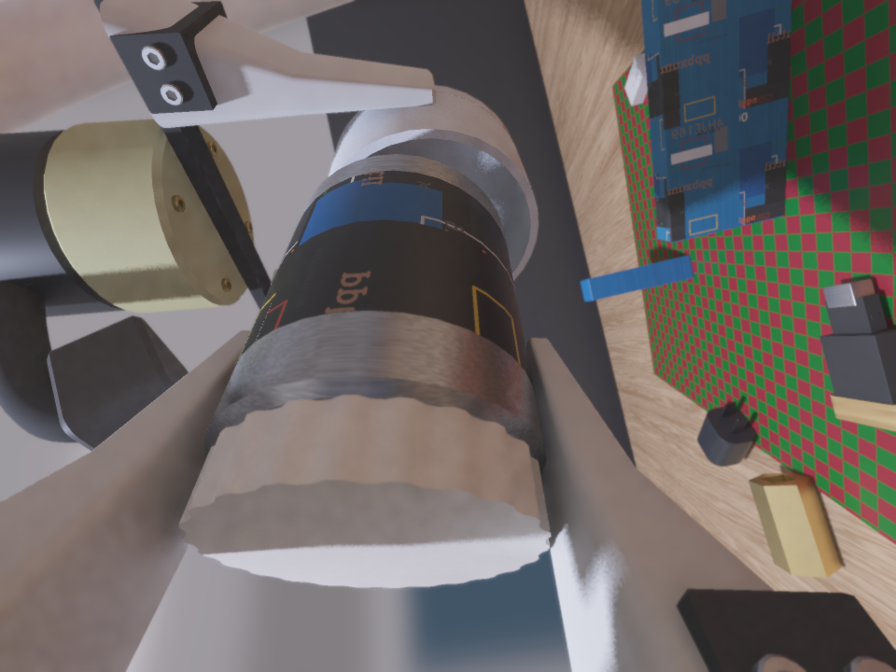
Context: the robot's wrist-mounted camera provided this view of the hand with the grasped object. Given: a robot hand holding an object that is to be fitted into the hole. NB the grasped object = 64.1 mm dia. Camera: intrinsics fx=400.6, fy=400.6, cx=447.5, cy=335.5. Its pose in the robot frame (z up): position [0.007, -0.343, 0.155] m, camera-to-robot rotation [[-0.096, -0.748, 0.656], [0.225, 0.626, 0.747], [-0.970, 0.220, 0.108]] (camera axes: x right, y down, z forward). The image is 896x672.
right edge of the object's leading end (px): (498, 253)
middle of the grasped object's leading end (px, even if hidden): (405, 251)

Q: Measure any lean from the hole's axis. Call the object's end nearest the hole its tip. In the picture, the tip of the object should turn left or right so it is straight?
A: left

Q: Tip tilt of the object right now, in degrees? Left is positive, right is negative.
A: -3°

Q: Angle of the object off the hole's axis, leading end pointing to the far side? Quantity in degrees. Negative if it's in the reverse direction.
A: 2

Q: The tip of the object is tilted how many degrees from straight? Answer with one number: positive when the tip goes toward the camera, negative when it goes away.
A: -2°

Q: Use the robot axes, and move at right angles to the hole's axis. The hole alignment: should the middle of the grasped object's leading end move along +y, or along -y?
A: +y
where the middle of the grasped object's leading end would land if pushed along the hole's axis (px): (405, 234)
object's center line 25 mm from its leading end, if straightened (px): (404, 306)
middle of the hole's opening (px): (430, 241)
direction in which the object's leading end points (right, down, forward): [-0.01, -0.74, 0.67]

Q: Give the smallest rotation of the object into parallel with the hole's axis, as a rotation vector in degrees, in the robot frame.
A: [0, -3, -2]

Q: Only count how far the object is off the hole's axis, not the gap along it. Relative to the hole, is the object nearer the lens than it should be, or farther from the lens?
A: Nearer

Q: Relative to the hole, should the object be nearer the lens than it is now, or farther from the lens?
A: Farther

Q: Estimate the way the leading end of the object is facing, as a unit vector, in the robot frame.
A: [1.00, 0.04, -0.08]
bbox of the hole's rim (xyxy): [327, 139, 530, 310]
